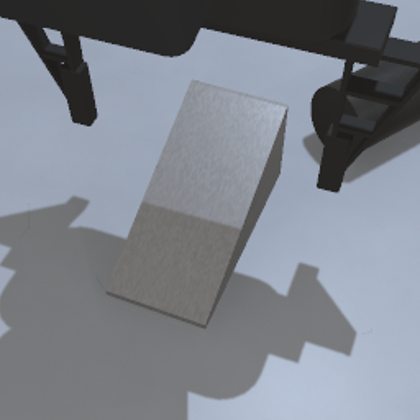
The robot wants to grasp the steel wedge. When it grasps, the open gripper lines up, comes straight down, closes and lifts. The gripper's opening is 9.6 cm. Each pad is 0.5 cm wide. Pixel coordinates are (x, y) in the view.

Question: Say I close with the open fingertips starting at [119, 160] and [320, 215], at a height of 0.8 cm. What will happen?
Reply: It's held firmly, and lifts cleanly.
